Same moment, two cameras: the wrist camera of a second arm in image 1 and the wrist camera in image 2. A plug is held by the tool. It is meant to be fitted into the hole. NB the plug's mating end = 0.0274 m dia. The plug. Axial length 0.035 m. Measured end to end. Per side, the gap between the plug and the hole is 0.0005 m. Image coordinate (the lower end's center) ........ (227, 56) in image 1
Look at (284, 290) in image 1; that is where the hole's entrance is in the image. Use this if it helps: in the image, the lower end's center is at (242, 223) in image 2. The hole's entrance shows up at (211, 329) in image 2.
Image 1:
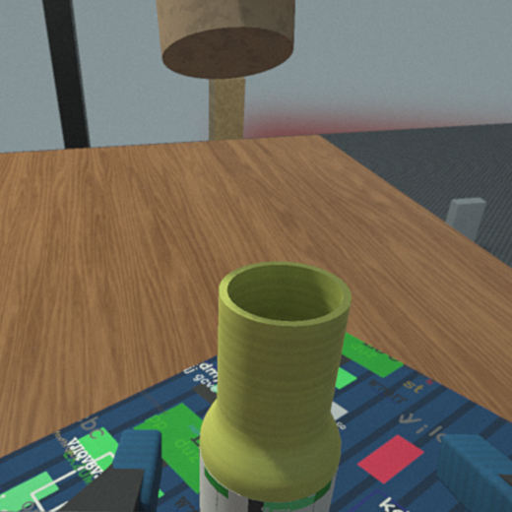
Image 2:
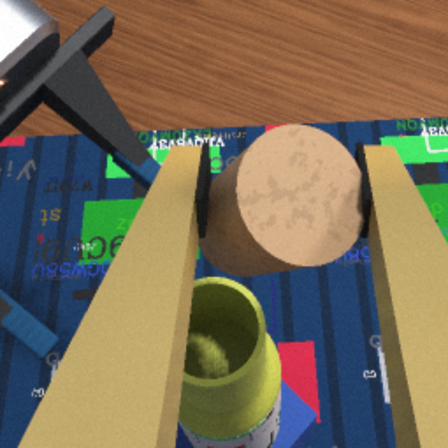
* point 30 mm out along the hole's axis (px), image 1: (296, 166)
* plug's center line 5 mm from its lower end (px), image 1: (226, 28)
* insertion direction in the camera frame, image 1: [0.01, 0.80, 0.59]
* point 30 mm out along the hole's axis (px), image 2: (202, 295)
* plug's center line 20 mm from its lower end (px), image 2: (274, 207)
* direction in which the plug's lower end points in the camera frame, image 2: [-0.38, 0.31, 0.87]
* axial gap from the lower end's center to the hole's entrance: 50.5 mm
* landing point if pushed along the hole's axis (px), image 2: (249, 293)
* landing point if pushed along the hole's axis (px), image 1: (222, 285)

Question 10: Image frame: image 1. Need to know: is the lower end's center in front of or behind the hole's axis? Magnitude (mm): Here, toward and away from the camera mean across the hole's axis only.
1.1 mm behind

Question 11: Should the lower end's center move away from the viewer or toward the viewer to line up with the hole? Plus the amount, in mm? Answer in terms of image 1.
1.1 mm toward

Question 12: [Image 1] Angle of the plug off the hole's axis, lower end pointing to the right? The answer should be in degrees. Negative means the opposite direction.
+5.1

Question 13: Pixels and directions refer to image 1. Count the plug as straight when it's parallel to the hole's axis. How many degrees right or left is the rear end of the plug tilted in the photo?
5.1° left.

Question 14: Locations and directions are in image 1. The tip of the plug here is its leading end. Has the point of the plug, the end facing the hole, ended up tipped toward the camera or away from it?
Toward the camera

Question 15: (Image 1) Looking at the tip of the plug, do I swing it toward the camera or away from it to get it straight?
Away

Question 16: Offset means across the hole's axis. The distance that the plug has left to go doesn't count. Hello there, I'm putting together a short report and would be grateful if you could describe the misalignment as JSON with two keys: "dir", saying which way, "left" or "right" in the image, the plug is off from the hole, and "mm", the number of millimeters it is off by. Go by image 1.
{"dir": "left", "mm": 15.4}

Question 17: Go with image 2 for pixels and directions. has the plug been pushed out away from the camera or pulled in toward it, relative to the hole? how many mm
pushed out away from the camera, 8.6 mm

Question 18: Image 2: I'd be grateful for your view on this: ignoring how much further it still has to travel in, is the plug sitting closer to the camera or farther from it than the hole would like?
farther
